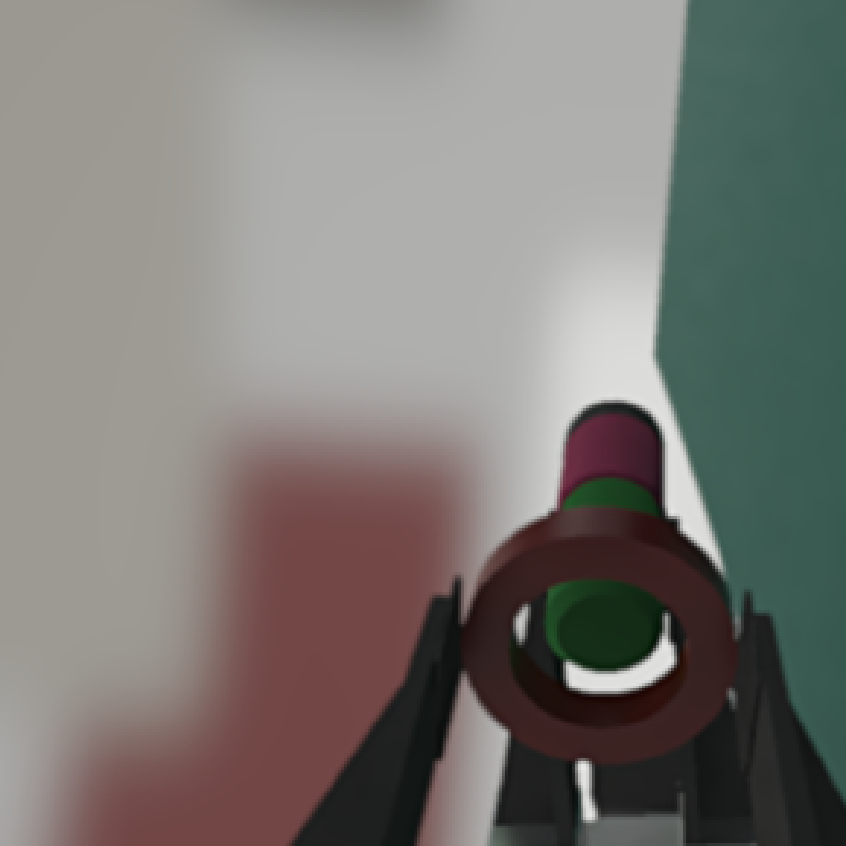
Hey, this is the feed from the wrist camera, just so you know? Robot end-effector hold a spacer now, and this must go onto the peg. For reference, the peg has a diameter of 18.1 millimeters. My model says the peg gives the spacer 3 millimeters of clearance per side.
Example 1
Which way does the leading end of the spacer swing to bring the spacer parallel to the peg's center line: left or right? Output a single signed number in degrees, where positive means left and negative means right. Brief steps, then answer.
Leading end at (601, 621)
10 mm back along its center line: (598, 663)
If it were straight, that would be at (599, 666)
The difference has a component of 1.4 px left
At about 7.61 px/mm, that's 1.4 / 7.61 = 0.2 mm
Its tail end leans asin(0.2 / 10) = 1° that way, so its leading end points right
Answer: 1
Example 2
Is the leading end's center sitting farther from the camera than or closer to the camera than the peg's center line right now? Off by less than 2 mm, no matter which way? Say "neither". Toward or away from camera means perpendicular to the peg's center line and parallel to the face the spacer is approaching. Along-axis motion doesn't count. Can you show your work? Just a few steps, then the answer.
Leading end at (601, 621), peg at (604, 634)
Gap along the axis ≈ 7.1 mm
Pushed straight on, it lands at (603, 593)
Its miss has a component of 40.7 px closer to the camera
Scale that way ≈ 5.6 px/mm
Offset = 40.7 / 5.6 = 7.3 mm
Answer: closer
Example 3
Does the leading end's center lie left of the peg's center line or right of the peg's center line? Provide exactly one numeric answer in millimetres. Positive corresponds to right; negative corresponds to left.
-0.5
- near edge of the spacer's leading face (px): (608, 504)
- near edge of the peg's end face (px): (606, 594)
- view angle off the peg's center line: 36°
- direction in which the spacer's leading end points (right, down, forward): [0.05, -0.47, 0.88]
